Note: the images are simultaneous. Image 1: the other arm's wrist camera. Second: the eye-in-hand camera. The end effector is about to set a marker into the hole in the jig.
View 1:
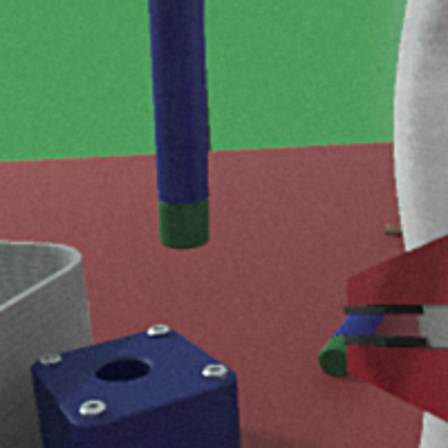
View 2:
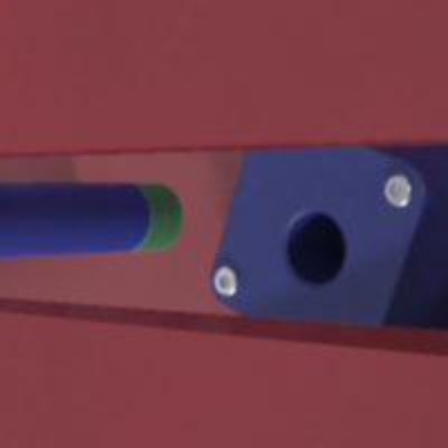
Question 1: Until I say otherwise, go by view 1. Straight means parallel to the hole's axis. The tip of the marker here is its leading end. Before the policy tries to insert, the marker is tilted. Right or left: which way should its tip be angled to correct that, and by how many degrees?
Right, 2.1 degrees
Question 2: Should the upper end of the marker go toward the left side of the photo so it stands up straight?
Yes
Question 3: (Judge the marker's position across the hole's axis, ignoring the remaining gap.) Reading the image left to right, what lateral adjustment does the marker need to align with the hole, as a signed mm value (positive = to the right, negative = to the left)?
-19 mm
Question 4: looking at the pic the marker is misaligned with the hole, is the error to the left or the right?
to the right
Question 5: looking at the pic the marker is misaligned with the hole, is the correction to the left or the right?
to the left
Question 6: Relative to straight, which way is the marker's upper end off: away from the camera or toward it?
Its upper end is off toward the camera.
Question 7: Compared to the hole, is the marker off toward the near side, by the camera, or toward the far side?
Toward the far side, 8 mm.
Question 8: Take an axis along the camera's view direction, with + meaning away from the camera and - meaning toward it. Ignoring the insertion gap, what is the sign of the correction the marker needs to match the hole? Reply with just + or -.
-
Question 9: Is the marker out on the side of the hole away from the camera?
Yes
